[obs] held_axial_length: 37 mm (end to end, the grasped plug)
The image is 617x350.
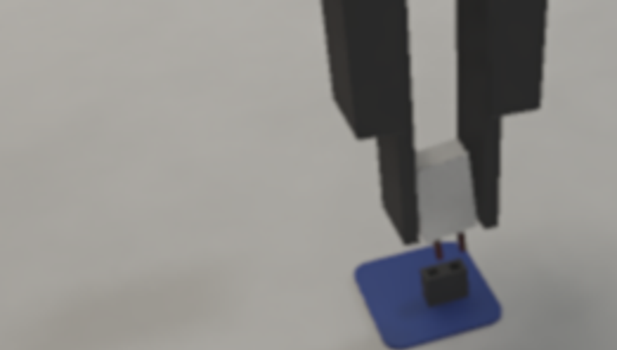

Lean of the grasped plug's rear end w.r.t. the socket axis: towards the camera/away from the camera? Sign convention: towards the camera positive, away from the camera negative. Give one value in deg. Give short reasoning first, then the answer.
If it were straight, the grasped plug would be seen about 53° from end-on
It's seen about 48° from end-on
Its rear end leans 53 - 48 = 5° towards the camera, so its leading end points away from the camera
So: 5
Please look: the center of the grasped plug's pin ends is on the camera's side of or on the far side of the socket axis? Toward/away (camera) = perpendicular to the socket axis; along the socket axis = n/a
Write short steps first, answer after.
Leading end at (451, 253), socket at (443, 268)
Gap along the axis ≈ 12.3 mm
Pushed straight in, it lands at (453, 284)
Its miss has a component of 15.8 px towards the camera
Scale that way ≈ 1.9 px/mm
Offset = 15.8 / 1.9 = 8.3 mm
So: Camera's side
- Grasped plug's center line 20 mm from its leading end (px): (442, 203)
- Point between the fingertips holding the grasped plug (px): (439, 218)
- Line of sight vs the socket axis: 52 degrees
